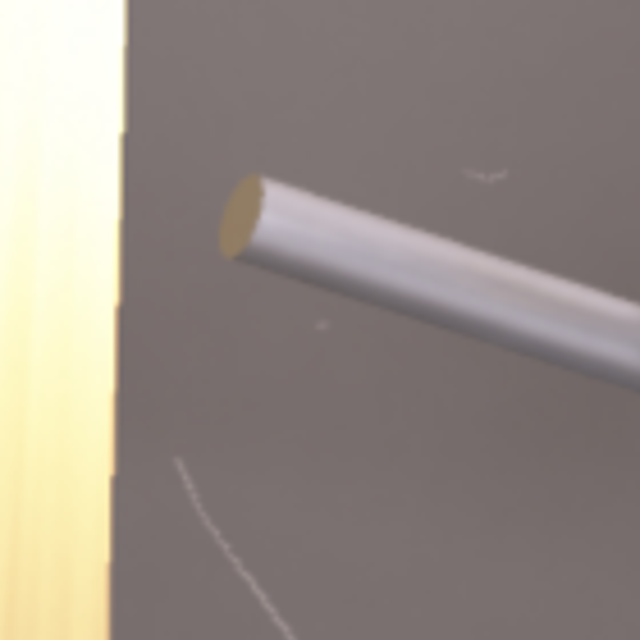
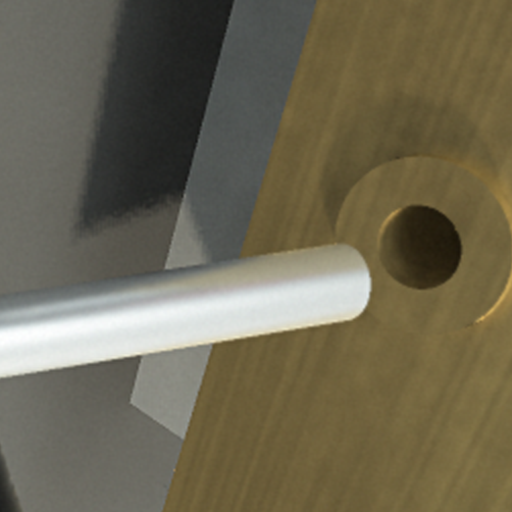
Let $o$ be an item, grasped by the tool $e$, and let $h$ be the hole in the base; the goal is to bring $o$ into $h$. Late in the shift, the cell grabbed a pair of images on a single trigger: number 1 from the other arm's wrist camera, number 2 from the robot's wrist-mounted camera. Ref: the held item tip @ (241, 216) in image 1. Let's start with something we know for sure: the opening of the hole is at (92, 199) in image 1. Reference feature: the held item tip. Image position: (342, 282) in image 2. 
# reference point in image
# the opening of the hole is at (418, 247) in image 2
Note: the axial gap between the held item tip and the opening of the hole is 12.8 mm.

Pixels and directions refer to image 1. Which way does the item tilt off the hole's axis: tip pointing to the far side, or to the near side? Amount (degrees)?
14 degrees to the near side
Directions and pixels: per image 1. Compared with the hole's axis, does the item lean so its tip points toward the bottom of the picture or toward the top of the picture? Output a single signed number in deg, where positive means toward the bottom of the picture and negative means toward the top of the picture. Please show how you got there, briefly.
Tip at (241, 216)
30 mm back along its center line: (542, 316)
If it were straight, that would be at (593, 262)
The difference has a component of 61.7 px toward the bottom of the picture
At about 11.43 px/mm, that's 61.7 / 11.43 = 5.4 mm
Its back end leans asin(5.4 / 30) = 10° that way, so its tip points toward the top of the picture
Final answer: -10
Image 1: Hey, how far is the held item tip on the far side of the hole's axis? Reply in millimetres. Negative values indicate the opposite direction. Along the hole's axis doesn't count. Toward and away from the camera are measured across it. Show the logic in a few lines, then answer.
Image 1: tip at (241, 216), hole at (92, 199)
Image 2: tip at (342, 282), hole at (418, 247)
Let g be the gap along the axis, d the offset away from image 1's camera, and s the offset downward in image 1
s ≈ -0.2 mm
In image 1 it looks 12.8 mm out along the axis: 0.99 g - 0.11 d = 12.8
In image 2 it looks 7.1 mm out along the axis: 0.57 g + 0.82 d - 0.09 s = 7.1
Solving: g = 12.9 mm, d = -0.3 mm
Final answer: -0.3
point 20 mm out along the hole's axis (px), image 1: (324, 229)
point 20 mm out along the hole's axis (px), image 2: (292, 299)
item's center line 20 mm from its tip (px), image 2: (160, 310)
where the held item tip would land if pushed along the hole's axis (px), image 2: (420, 249)
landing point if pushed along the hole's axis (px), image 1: (93, 196)
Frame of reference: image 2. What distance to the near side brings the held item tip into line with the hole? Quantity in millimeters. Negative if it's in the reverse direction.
-0.1
